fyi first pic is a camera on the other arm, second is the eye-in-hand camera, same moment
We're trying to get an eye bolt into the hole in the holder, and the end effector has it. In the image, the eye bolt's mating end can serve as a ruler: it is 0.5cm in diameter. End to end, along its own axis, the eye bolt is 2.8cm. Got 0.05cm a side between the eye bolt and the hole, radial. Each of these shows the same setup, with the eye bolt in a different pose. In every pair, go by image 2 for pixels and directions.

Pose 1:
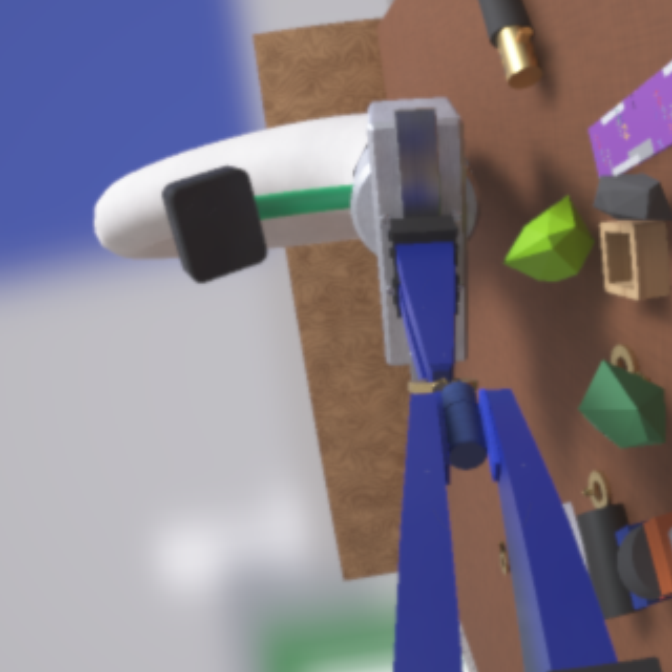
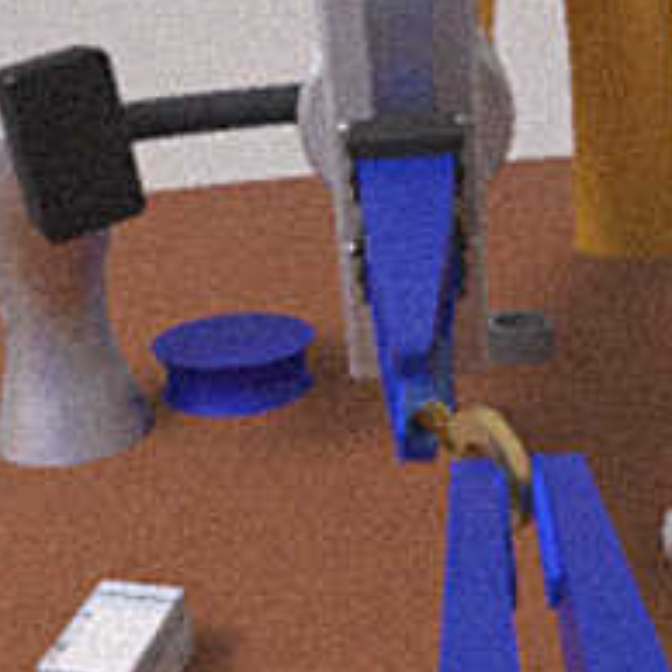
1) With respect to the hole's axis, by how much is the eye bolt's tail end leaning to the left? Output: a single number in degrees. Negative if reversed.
-30
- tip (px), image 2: x=430, y=411
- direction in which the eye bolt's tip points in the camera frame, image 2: [-0.46, -0.49, 0.74]

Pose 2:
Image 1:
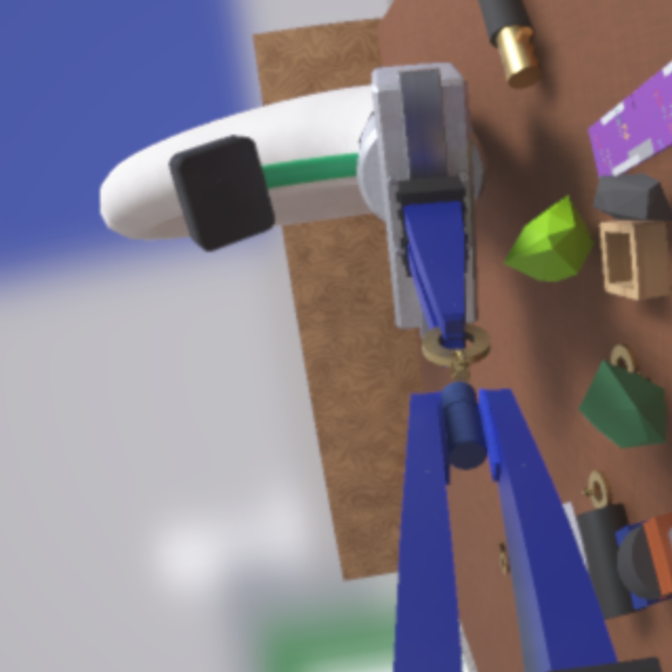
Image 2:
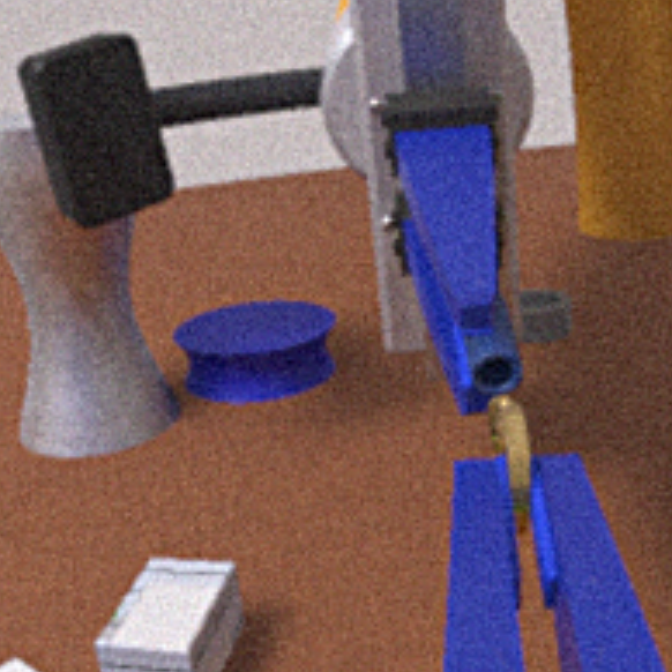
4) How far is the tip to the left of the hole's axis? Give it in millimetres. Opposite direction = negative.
0
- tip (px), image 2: x=501, y=408
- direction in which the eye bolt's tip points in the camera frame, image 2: [0.03, -0.51, 0.86]
